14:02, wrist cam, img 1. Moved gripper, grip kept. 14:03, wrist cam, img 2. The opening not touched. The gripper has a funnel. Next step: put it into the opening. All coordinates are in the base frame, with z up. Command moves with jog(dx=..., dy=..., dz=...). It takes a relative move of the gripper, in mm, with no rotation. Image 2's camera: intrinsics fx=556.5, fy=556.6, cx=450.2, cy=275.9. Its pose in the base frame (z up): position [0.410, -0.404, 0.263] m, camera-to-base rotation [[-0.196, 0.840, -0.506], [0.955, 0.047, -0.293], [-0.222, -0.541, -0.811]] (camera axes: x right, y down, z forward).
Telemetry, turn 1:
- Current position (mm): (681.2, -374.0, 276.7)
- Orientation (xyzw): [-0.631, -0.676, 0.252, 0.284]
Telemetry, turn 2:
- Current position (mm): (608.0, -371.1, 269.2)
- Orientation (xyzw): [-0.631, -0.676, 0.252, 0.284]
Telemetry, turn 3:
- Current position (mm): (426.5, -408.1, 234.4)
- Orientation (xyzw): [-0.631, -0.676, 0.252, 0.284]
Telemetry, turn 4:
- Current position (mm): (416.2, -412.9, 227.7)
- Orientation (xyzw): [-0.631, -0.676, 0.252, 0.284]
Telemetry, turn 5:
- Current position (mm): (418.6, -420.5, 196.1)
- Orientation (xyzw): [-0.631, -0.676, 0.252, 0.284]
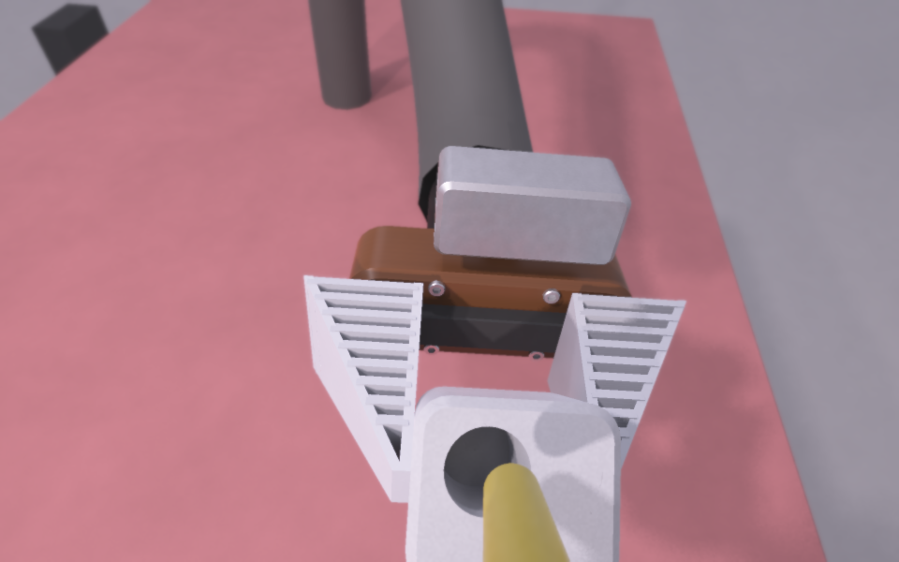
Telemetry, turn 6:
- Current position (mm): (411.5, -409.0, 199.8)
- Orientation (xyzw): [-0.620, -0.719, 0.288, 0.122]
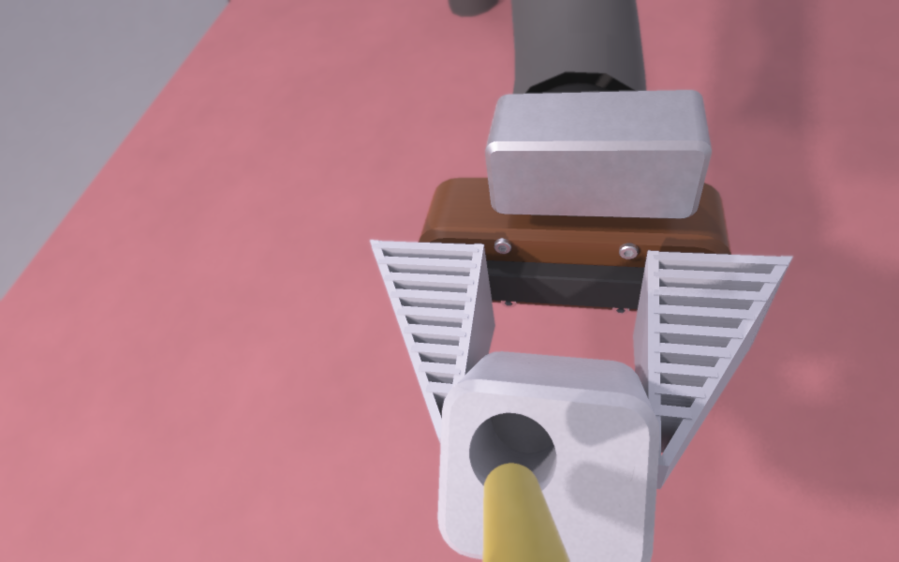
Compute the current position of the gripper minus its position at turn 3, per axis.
(-15.0, -0.9, -34.6)
